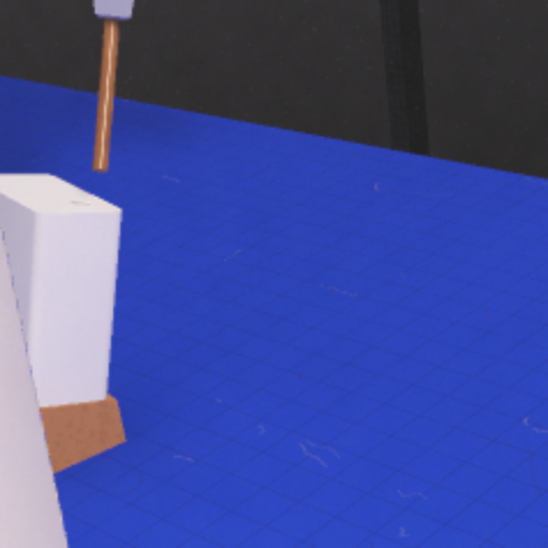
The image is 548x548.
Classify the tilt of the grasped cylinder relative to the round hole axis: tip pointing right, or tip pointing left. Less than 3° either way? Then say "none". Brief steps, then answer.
Tip at (99, 170)
30 mm back along its center line: (108, 66)
If it were straight, that would be at (108, 62)
The difference has a component of 1.1 px right
At about 3.6 px/mm, that's 1.1 / 3.6 = 0.3 mm
Its rear end leans asin(0.3 / 30) = 1° that way, so its tip points left
Answer: none

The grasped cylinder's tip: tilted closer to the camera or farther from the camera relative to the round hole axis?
closer

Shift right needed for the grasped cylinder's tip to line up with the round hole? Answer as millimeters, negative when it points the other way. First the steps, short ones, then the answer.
Tip at (99, 170), round hole at (79, 202)
Gap along the axis ≈ 9.8 mm
Pushed straight in, it lands at (97, 204)
Its miss has a component of 17.6 px right
Scale that way ≈ 3.53 px/mm
Offset = 17.6 / 3.53 = 5.0 mm
Answer: -5.0
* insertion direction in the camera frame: [-0.12, 0.93, 0.36]
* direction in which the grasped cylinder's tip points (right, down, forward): [-0.08, 1.00, -0.03]
